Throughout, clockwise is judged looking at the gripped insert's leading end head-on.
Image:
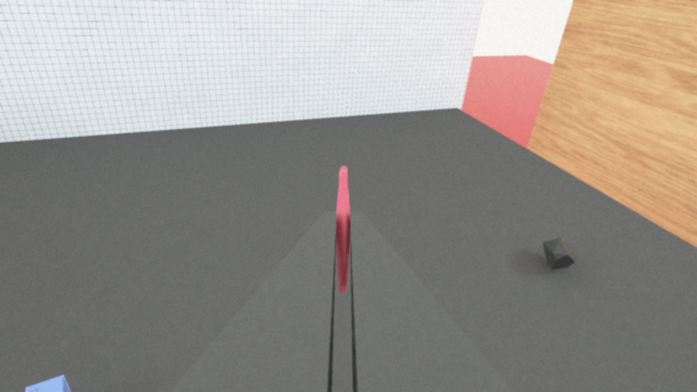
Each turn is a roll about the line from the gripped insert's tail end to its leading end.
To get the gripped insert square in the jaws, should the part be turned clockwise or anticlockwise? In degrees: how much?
Clockwise, 17°

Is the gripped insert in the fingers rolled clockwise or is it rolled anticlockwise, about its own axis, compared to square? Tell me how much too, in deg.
Anticlockwise, 17°
